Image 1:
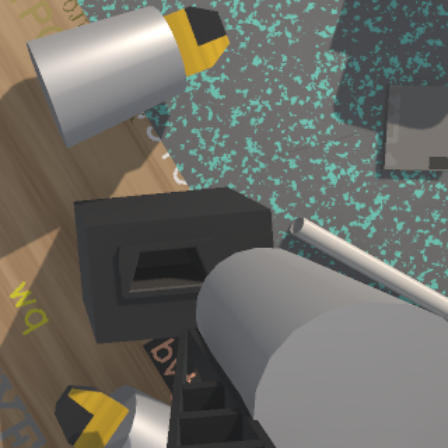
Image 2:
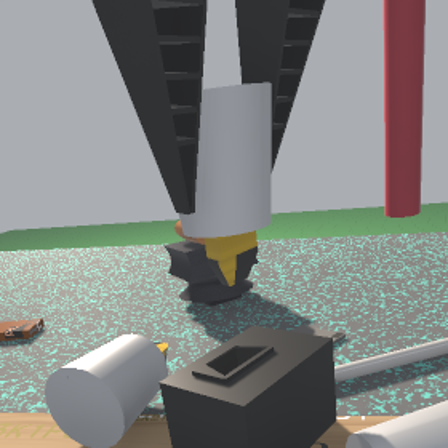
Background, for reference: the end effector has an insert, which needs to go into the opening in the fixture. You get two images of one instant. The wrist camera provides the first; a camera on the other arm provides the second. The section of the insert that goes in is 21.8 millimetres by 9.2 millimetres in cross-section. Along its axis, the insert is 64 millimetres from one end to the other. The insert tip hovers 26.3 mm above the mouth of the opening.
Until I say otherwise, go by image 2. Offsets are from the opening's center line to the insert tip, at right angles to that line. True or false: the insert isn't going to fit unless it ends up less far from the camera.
True
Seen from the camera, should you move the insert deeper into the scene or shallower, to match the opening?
Shallower
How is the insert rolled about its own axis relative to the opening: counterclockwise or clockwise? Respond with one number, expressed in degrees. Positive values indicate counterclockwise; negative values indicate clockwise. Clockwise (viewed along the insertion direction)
0
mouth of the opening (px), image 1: (169, 269)
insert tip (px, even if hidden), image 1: (231, 282)
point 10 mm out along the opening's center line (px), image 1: (178, 279)
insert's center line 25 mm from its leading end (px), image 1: (271, 320)
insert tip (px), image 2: (233, 281)
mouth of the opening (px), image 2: (233, 357)
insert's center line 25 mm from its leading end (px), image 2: (225, 213)
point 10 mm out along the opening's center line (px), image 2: (230, 333)
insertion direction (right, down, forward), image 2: [0.13, 0.91, 0.40]
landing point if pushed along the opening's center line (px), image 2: (241, 345)
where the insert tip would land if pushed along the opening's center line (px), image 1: (201, 253)
